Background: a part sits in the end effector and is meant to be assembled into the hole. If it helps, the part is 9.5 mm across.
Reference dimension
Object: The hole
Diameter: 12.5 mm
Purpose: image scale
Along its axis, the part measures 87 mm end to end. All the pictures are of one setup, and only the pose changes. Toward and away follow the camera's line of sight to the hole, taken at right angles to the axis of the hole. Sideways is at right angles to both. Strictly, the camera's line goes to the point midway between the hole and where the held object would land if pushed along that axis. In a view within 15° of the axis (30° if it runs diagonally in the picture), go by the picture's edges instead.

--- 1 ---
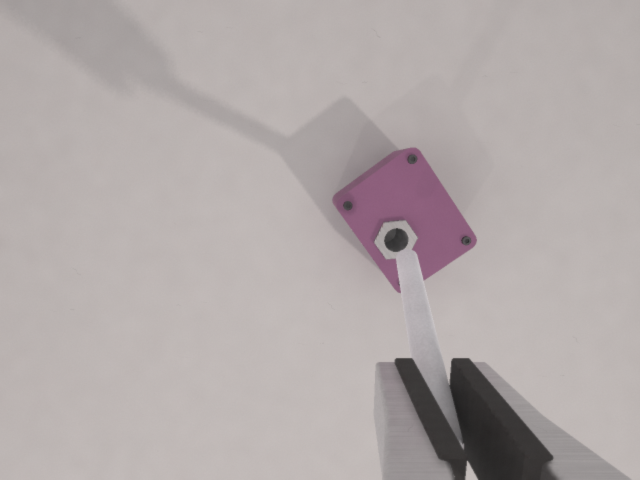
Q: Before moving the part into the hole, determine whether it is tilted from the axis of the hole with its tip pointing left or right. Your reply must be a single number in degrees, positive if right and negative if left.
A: 7

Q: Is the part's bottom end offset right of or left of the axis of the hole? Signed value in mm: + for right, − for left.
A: -0.6

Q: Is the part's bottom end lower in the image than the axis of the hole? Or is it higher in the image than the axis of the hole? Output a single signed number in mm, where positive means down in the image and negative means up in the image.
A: 3.7
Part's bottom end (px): (406, 257)
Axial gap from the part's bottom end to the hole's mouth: 22.7 mm

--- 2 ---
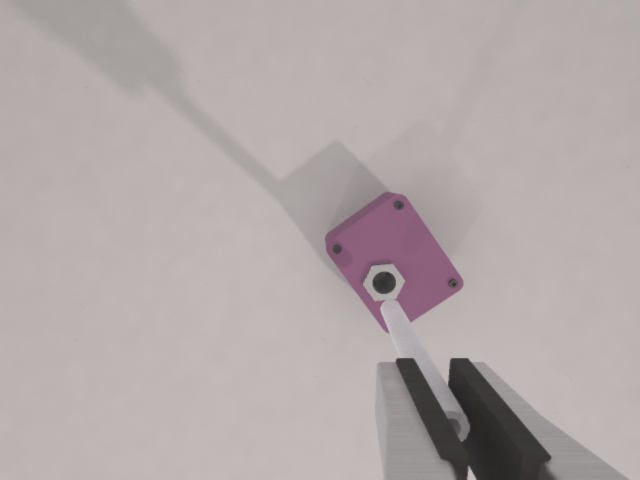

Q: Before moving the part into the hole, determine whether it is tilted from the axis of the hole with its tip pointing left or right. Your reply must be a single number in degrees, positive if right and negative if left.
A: 1

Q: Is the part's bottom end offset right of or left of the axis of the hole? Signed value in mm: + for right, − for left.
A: -3.8

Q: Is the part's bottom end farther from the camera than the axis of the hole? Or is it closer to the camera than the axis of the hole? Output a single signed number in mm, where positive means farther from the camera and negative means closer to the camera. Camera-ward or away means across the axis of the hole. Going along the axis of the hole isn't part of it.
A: 6.0
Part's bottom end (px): (390, 308)
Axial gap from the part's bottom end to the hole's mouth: 19.4 mm

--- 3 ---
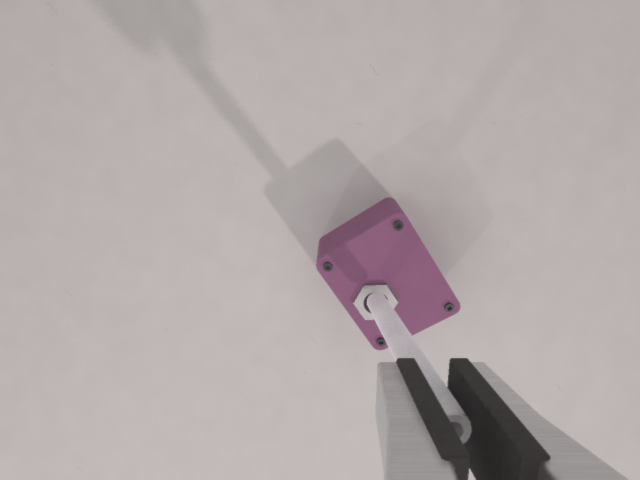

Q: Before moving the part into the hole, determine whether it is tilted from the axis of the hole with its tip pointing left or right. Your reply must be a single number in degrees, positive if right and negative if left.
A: -7

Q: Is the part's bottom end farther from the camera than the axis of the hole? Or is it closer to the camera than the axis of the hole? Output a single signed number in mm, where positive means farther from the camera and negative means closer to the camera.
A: -5.0
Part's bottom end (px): (376, 301)
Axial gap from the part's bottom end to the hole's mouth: 7.2 mm

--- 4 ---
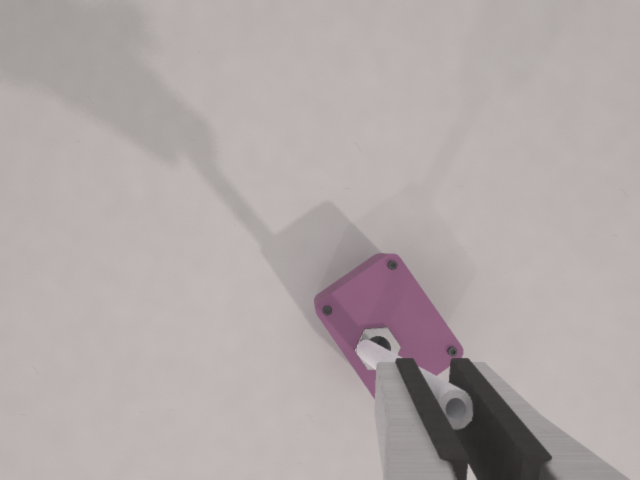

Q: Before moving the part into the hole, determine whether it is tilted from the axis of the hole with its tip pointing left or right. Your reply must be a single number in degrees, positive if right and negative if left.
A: -5

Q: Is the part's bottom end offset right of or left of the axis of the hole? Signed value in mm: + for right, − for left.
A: -6.0

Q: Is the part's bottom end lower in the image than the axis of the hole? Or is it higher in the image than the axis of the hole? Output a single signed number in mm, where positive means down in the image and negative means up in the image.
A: -0.1
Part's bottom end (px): (366, 349)
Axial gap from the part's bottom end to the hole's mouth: 1.8 mm
